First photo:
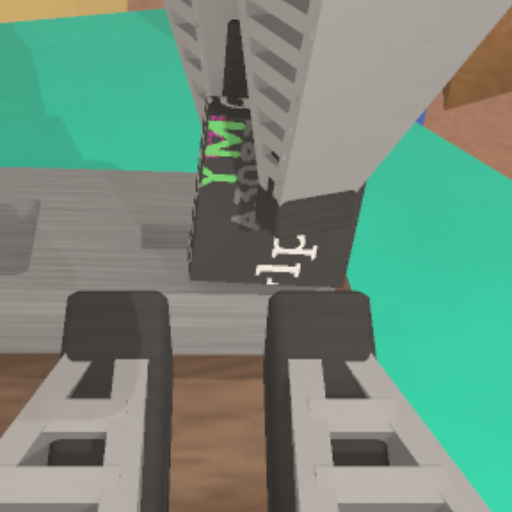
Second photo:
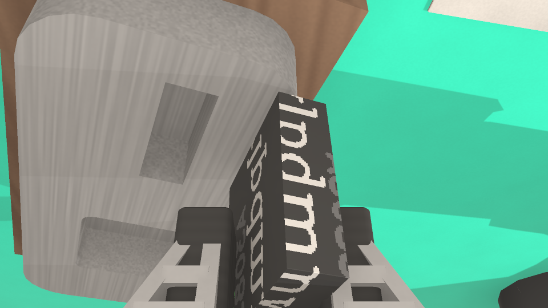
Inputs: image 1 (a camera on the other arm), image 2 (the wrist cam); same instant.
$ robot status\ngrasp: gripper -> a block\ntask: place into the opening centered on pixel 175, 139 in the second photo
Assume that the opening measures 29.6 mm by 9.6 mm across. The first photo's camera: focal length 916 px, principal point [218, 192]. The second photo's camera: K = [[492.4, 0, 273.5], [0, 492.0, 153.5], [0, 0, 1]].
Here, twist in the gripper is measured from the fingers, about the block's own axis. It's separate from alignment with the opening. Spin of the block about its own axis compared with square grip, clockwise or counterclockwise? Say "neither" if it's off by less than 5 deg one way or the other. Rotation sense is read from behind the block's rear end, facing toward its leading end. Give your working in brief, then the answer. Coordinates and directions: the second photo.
Across its leading end, its midline runs from [251, 144] to [294, 154]
Square in the fingers, that would run from [250, 150] to [296, 149]
So it's rolled about 20° clockwise
Answer: Clockwise
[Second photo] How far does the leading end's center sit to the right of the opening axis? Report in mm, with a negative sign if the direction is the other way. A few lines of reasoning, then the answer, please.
Leading end at [273, 149], opening at [175, 139]
Gap along the axis ≈ 3.6 mm
Pushed straight in, it lands at [273, 135]
Its miss has a component of 97.5 px right
Scale that way ≈ 5.09 px/mm
Offset = 97.5 / 5.09 = 19.2 mm
Answer: +19.2
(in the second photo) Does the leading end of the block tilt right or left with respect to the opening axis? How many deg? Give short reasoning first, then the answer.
Leading end at [273, 149]
30 mm back along its center line: [278, 298]
If it were straight, that would be at [273, 301]
The difference has a component of 4.0 px right
At about 6.48 px/mm, that's 4.0 / 6.48 = 0.6 mm
Its rear end leans asin(0.6 / 30) = 1° that way, so its leading end points left
Answer: 1 deg left
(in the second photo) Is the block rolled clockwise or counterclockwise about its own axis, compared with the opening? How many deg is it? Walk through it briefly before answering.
Across its leading end, its midline runs from [251, 144] to [294, 154]
Matched to the opening, that would run from [251, 144] to [294, 154]
So it's rolled about 0°
Answer: 0 deg
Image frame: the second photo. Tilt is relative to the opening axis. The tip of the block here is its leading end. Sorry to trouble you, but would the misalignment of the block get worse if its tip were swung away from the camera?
Yes
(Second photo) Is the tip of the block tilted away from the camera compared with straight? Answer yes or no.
yes
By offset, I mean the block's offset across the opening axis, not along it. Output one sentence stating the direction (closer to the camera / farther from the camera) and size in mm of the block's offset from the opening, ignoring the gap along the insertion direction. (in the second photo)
The block is 3.9 mm closer to the camera.
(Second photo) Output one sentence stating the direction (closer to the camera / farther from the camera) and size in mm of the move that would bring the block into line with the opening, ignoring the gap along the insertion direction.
Move it 3.9 mm farther from the camera.
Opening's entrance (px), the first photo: [212, 237]
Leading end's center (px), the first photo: [264, 271]
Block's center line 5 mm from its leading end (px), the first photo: [267, 248]
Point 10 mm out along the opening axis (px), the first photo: [216, 194]
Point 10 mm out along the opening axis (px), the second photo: [168, 180]
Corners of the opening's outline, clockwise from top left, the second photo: [165, 82], [218, 96], [182, 184], [139, 175]
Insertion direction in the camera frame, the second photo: [0.00, -0.78, 0.62]
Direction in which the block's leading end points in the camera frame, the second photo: [-0.03, -0.76, 0.65]
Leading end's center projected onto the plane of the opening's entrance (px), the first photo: [262, 286]
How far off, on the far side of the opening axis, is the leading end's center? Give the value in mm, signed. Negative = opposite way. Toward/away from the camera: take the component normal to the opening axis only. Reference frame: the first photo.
-16.4
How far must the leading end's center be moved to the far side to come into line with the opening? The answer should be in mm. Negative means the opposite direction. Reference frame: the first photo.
+16.4
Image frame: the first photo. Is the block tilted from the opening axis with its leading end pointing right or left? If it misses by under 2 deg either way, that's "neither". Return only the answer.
Left
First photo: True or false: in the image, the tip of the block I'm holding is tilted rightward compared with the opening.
False
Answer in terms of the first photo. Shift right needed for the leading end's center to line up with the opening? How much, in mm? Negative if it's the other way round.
-10.7
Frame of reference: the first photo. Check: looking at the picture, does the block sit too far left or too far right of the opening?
Too far right
